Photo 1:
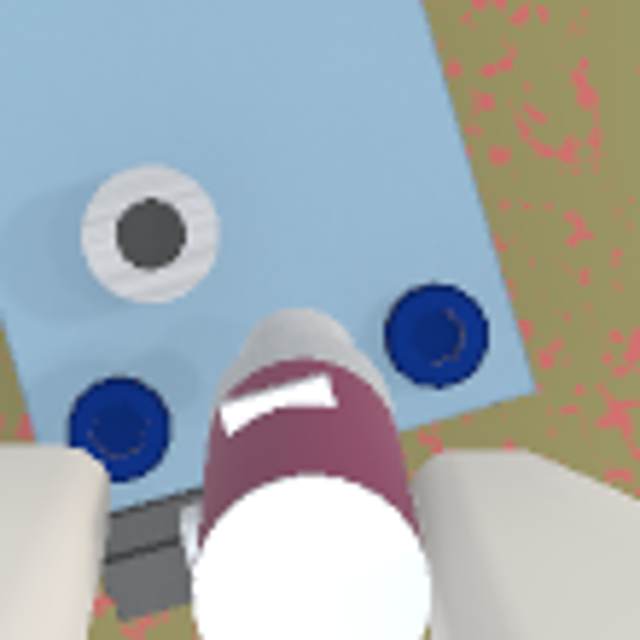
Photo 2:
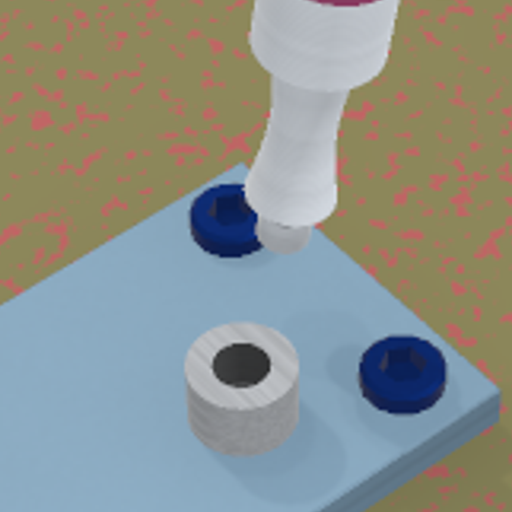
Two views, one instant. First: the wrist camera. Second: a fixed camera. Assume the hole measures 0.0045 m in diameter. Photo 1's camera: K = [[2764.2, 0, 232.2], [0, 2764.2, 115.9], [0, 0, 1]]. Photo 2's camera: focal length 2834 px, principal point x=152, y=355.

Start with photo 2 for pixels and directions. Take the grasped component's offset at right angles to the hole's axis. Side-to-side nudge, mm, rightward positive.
-3.4 mm

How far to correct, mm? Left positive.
3.4 mm

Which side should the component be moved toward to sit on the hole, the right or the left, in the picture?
left

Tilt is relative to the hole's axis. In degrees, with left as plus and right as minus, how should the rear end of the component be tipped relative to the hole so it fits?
+8°

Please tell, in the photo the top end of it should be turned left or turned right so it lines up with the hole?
left

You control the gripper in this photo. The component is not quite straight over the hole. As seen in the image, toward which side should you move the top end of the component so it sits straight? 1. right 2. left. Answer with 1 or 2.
2

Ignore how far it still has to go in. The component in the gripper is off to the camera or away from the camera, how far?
Away from the camera, 11.3 mm.

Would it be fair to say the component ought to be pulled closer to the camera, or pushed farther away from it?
pulled
